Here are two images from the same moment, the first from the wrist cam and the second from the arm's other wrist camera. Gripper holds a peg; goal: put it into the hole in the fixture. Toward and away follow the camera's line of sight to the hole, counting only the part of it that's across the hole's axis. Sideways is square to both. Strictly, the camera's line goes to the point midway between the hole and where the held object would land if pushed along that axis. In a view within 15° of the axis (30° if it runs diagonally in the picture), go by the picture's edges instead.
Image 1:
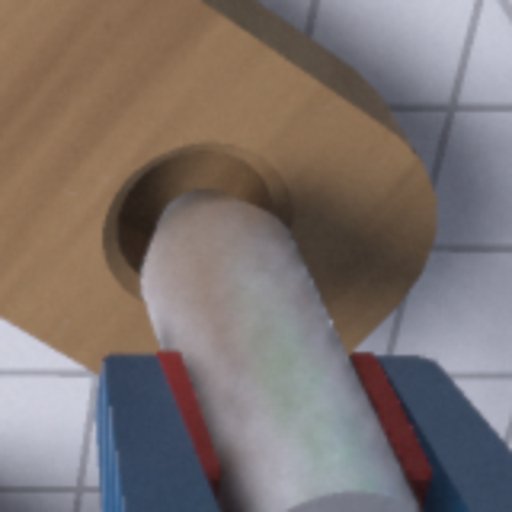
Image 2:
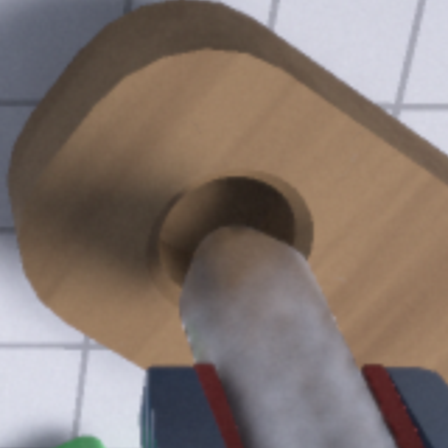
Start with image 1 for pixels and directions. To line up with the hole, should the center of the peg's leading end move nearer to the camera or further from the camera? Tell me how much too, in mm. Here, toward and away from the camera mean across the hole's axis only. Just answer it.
1 mm further
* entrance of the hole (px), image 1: [197, 229]
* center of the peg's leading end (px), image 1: [201, 227]
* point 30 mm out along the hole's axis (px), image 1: [272, 420]
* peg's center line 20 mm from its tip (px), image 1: [249, 350]
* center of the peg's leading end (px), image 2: [231, 259]
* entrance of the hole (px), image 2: [229, 245]
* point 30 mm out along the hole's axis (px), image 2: [296, 411]
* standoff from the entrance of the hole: 1 mm
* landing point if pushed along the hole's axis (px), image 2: [228, 253]
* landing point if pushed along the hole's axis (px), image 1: [198, 220]
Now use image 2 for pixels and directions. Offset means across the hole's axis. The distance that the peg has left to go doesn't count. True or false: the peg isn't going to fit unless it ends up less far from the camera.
True
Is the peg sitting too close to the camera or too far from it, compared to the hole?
Too far
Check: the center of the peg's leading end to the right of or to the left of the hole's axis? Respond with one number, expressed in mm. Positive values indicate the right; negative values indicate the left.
0
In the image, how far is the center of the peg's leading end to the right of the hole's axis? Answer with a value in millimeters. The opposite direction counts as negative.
0
